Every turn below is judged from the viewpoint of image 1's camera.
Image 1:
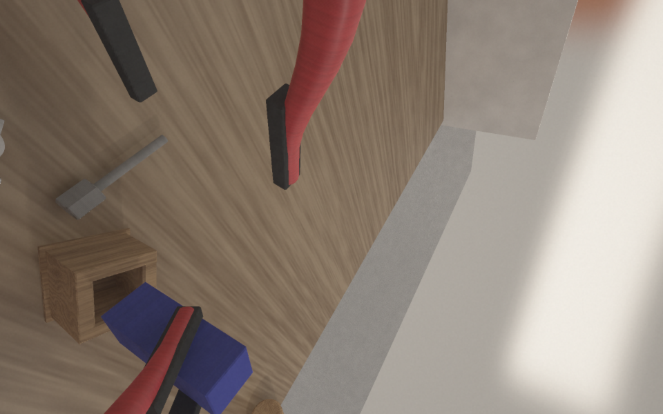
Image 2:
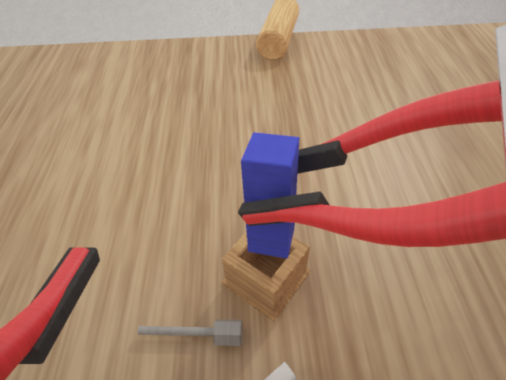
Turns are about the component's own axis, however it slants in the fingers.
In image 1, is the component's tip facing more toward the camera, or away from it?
Away
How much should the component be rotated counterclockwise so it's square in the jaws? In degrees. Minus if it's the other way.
-8
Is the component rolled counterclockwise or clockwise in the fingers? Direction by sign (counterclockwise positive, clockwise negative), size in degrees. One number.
8
